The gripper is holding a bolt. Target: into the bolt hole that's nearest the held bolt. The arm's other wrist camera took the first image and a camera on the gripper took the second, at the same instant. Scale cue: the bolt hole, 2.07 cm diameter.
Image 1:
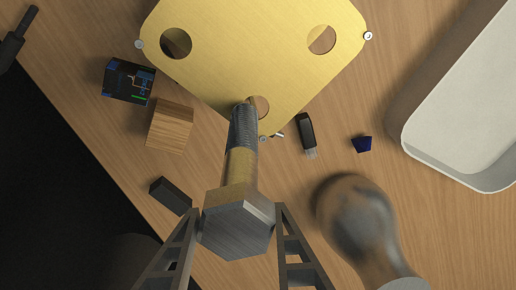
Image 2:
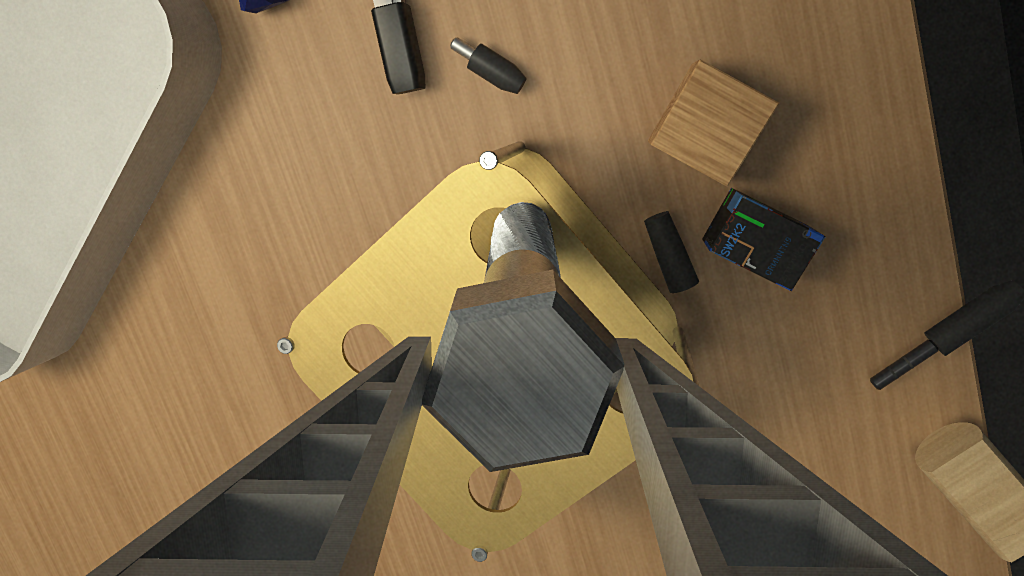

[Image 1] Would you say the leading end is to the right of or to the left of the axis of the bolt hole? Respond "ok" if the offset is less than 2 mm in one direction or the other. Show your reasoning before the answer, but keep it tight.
Leading end at [244, 114], bolt hole at [255, 108]
Gap along the axis ≈ 2.2 mm
Pushed straight in, it lands at [244, 113]
Its miss has a component of 11.9 px to the left
Scale that way ≈ 1.37 px/mm
Offset = 11.9 / 1.37 = 8.7 mm
Final answer: Left
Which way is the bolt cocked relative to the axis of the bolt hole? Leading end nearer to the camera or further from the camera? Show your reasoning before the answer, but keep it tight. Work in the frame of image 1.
Leading end at [244, 114]
50 mm back along its center line: [242, 148]
If it were straight, that would be at [252, 150]
The difference has a component of 4.4 px nearer to the camera
At about 1.4 px/mm, that's 4.4 / 1.4 = 3.1 mm
Its back end leans asin(3.1 / 50) = 4° that way, so its leading end points further from the camera
Final answer: Further
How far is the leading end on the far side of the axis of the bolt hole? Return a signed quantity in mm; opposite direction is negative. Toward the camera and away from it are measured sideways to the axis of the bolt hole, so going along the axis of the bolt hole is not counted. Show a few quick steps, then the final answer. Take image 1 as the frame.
Image 1: leading end at [244, 114], bolt hole at [255, 108]
Image 2: leading end at [522, 230], bolt hole at [499, 237]
Let g be the gap along the axis, d the offset away from image 1's camera, and s the offset to the right in image 1
s ≈ -8.7 mm
In image 1 it looks 2.3 mm out along the axis: 0.44 g + 0.9 d + 0.03 s = 2.3
In image 2 it looks -7.0 mm out along the axis: 0.24 g - 0.64 d + 0.73 s = -7.0
Solving: g = 2.1 mm, d = 1.8 mm
Final answer: +1.8
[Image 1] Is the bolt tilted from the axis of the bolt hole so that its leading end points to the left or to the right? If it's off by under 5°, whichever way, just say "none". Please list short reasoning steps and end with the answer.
Leading end at [244, 114]
50 mm back along its center line: [242, 148]
If it were straight, that would be at [252, 150]
The difference has a component of 10.0 px to the left
At about 1.65 px/mm, that's 10.0 / 1.65 = 6.1 mm
Its back end leans asin(6.1 / 50) = 7° that way, so its leading end points to the right
Final answer: Right
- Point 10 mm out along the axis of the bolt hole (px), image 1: [257, 114]
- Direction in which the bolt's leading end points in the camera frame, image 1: [0.00, -0.48, 0.87]
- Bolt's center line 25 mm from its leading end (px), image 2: [522, 248]
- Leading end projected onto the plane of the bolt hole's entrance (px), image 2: [523, 229]
